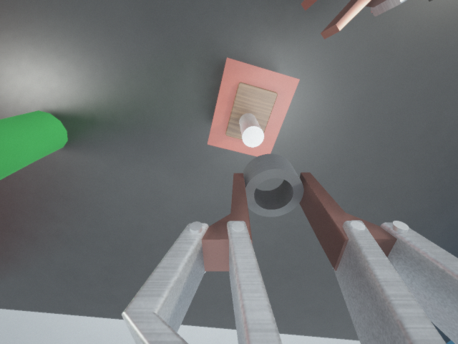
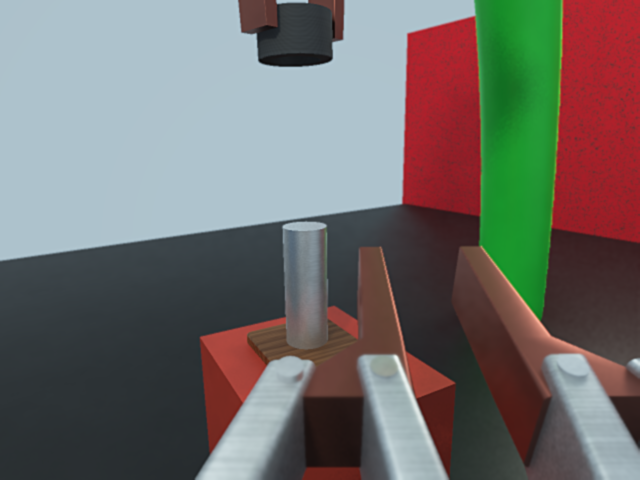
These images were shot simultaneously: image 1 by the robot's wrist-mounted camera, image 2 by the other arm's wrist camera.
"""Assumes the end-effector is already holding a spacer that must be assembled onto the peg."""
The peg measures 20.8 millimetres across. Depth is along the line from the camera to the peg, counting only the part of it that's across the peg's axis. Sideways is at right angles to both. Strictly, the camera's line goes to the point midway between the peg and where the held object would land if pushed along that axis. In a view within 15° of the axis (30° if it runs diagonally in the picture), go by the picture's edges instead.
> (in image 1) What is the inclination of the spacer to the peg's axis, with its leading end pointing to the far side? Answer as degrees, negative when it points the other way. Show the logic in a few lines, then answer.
If it were straight, the spacer would be seen about 32° from end-on
It's seen about 33° from end-on
Its rear end leans 33 - 32 = 1° to the far side, so its leading end points to the near side
Final answer: -1

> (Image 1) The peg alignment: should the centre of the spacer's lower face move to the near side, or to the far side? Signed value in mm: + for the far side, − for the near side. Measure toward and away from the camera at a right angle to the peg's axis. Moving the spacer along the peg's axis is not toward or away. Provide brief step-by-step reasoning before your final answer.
Image 1: leading end at [267, 176], peg at [253, 137]
Image 2: leading end at [295, 60], peg at [304, 226]
Let g be the gap along the axis, d the offset away from image 1's camera, and s the offset to the right in image 1
s ≈ 0.5 mm
In image 1 it looks 26.7 mm out along the axis: 0.33 g + 0.94 d = 26.7
In image 2 it looks 71.9 mm out along the axis: 0.98 g + 0.09 d - 0.18 s = 71.9
Solving: g = 73.2 mm, d = 2.7 mm
Final answer: -2.7

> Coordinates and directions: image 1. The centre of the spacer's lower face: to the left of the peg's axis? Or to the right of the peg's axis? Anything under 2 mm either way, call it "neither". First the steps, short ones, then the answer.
Leading end at [267, 176], peg at [253, 137]
Gap along the axis ≈ 73.3 mm
Pushed straight on, it lands at [254, 138]
Its miss has a component of 0.5 px right
Scale that way ≈ 1.06 px/mm
Offset = 0.5 / 1.06 = 0.5 mm
Final answer: neither
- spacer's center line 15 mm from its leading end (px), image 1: [272, 190]
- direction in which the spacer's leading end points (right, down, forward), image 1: [0.01, -0.49, 0.87]
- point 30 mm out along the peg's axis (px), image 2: [303, 161]
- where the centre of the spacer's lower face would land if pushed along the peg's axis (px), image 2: [299, 225]
